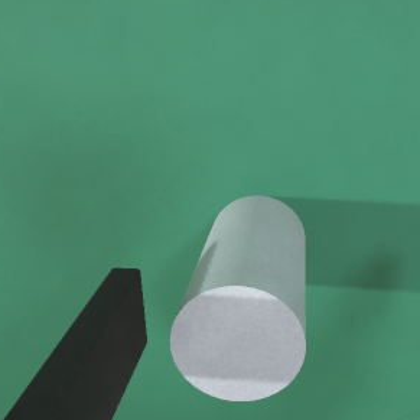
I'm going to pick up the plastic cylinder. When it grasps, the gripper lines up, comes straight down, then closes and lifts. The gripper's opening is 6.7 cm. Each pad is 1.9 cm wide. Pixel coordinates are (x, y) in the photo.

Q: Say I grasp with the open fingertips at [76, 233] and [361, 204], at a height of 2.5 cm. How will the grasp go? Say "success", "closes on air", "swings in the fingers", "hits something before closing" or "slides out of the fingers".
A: slides out of the fingers
